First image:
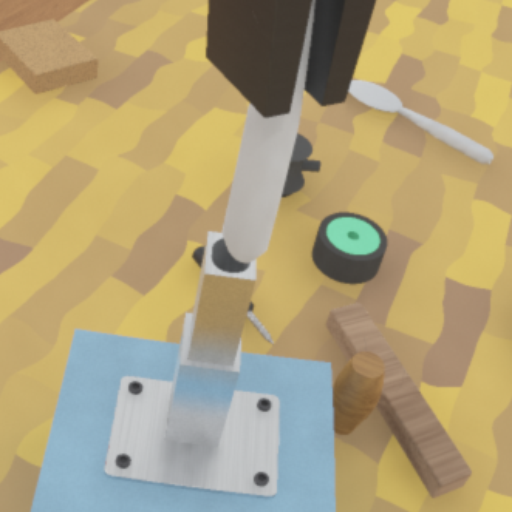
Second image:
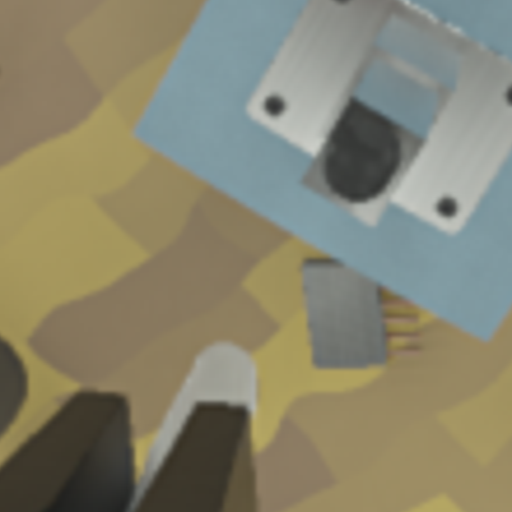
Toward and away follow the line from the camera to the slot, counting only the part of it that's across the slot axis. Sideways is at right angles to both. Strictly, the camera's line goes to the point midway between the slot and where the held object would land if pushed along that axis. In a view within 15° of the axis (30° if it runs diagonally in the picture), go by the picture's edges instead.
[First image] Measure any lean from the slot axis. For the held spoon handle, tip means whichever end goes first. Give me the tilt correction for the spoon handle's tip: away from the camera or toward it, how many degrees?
Away from the camera, 5°
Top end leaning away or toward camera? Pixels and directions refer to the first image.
away
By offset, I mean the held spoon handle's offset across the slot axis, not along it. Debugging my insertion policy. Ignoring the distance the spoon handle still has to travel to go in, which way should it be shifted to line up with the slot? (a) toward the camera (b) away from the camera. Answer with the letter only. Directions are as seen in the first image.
b
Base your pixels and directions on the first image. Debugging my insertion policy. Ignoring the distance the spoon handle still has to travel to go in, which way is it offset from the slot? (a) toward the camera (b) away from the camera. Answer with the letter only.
a
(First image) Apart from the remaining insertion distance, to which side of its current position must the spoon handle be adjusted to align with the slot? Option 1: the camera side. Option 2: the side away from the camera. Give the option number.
2
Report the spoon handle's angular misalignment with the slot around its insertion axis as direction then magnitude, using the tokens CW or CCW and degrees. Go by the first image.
CCW 35
